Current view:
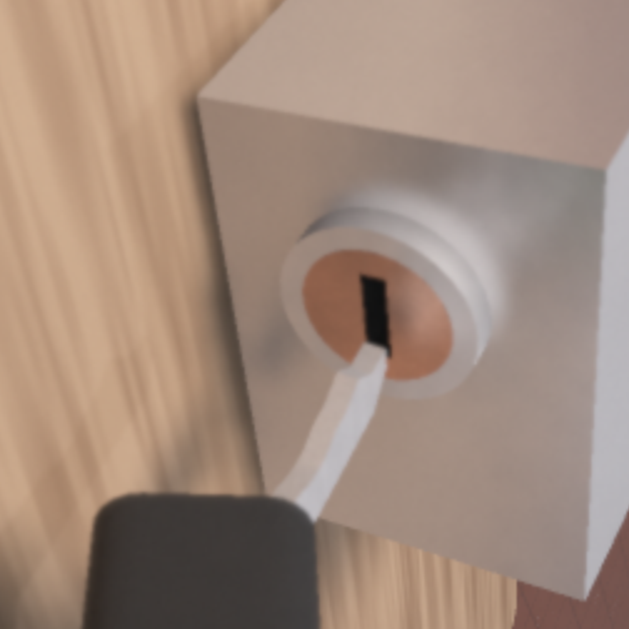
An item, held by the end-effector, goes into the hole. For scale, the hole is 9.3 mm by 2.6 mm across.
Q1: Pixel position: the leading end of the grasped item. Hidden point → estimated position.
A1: (375, 355)

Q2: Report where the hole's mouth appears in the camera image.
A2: (376, 316)

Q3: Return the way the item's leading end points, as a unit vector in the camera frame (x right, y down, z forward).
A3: [0.46, -0.77, 0.45]

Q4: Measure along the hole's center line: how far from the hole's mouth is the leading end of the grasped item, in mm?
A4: 3 mm

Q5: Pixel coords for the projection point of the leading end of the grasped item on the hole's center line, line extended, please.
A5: (362, 337)

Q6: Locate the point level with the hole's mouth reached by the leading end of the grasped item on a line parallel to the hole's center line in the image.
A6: (389, 334)

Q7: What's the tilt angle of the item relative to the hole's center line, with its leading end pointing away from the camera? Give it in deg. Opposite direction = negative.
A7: -8

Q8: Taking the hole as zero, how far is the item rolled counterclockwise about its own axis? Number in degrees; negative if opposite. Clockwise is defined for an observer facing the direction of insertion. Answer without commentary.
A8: -6

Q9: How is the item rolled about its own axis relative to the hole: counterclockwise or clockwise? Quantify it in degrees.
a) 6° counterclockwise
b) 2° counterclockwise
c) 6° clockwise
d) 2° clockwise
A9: c

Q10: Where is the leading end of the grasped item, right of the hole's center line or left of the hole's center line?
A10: right

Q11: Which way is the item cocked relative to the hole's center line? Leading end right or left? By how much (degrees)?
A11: left, 4°
